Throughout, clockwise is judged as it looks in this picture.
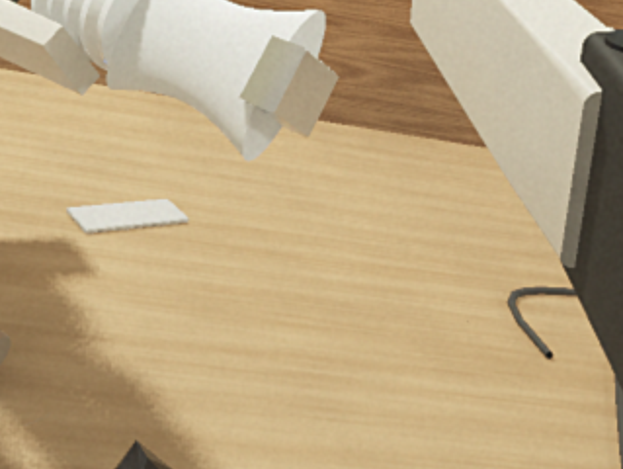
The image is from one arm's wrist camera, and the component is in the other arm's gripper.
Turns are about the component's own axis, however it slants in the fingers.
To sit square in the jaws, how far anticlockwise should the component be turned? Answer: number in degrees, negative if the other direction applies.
-16.5
